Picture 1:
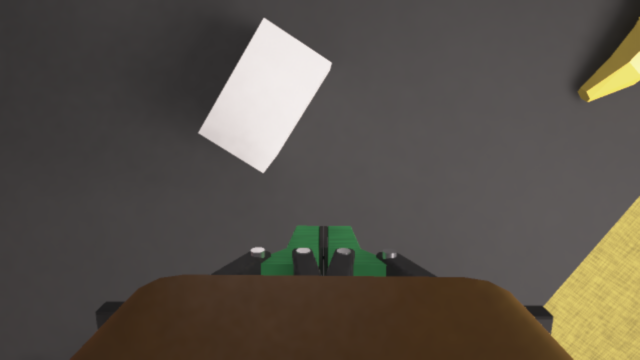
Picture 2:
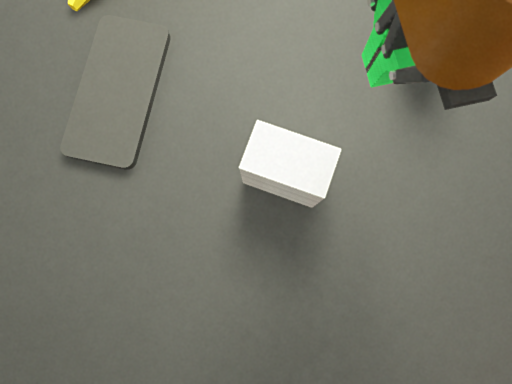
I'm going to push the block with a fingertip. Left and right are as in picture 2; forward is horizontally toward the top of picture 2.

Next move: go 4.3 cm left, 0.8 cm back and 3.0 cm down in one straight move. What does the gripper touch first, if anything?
Nothing
